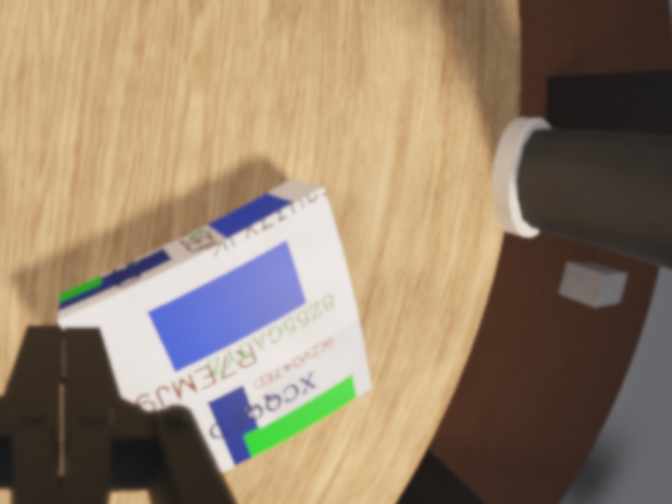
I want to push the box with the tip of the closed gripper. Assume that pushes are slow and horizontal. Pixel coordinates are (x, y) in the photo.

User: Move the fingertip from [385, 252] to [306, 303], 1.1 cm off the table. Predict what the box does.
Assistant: It slides along with almost no turn.
